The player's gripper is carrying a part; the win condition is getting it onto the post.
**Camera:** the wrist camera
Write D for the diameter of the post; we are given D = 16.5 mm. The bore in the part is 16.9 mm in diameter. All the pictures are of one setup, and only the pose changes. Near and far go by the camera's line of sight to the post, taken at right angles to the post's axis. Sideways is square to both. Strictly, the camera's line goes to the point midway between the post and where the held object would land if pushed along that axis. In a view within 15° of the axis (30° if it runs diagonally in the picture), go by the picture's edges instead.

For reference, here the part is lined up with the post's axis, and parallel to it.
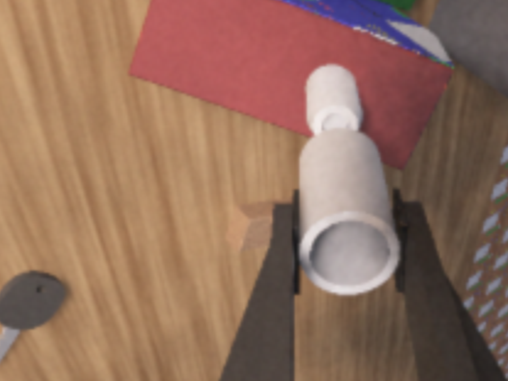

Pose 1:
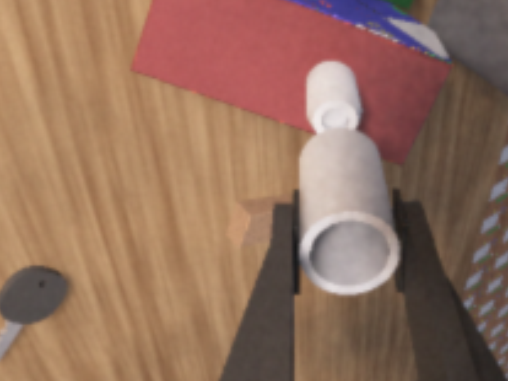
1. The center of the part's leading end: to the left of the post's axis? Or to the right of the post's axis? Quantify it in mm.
0.1 mm left
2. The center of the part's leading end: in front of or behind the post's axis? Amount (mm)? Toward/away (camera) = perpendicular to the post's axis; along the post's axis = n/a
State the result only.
0.1 mm behind
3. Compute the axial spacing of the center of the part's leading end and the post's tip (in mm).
27.2

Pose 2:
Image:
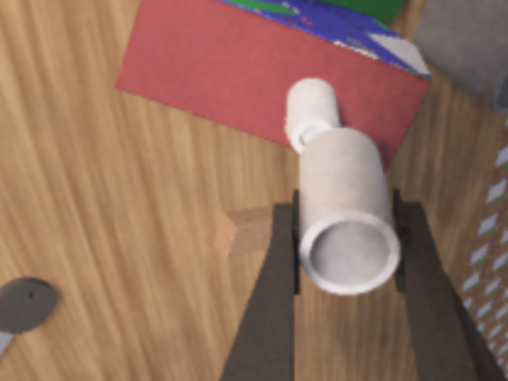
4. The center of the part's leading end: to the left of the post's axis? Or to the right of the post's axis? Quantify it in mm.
6.7 mm right
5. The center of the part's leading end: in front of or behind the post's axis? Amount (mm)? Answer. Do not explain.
5.7 mm in front
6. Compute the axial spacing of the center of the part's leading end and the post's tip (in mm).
28.4

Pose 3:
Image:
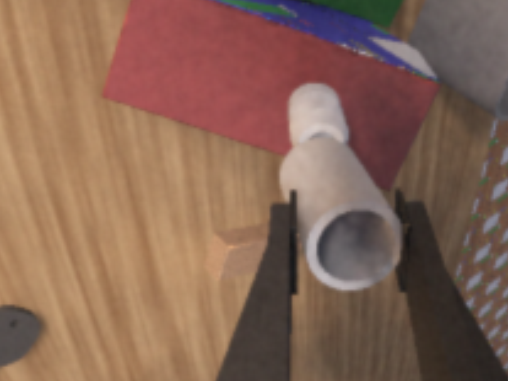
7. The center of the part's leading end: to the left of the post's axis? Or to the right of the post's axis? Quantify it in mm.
2.0 mm left
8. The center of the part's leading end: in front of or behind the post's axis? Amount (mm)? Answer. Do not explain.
2.1 mm behind
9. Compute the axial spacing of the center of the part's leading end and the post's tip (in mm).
13.7

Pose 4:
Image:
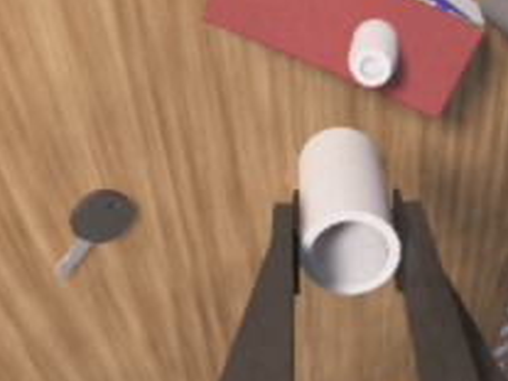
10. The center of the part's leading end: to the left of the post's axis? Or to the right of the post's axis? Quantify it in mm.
4.1 mm left
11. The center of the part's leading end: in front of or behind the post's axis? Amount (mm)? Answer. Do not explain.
4.4 mm behind
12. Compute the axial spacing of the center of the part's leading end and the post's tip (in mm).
62.6

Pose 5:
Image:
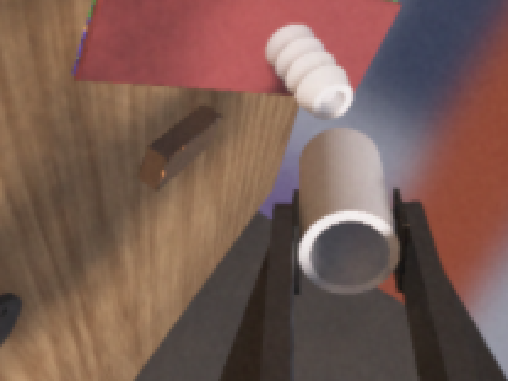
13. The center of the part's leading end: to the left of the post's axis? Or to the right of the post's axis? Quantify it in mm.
8.2 mm left
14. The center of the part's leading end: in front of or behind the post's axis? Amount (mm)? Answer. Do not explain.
5.7 mm in front
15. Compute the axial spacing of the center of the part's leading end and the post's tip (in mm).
23.3

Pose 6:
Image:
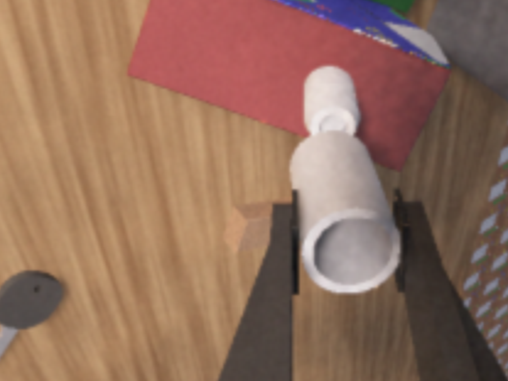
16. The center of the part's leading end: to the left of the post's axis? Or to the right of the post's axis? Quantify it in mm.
1.7 mm left
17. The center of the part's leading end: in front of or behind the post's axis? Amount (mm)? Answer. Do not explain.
0.0 mm
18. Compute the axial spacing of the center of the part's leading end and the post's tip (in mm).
24.5

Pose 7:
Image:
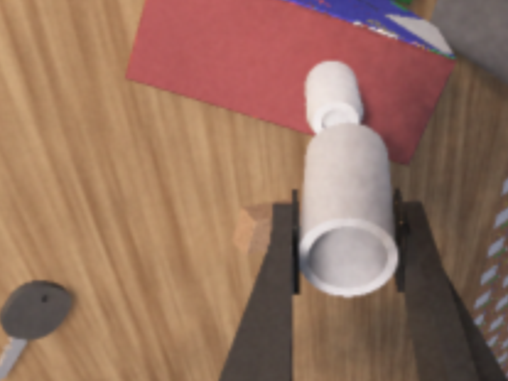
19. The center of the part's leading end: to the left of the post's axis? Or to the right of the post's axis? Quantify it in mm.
1.8 mm right
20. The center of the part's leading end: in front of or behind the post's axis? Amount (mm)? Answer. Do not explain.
0.9 mm behind
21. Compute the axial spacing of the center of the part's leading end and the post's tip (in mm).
20.8
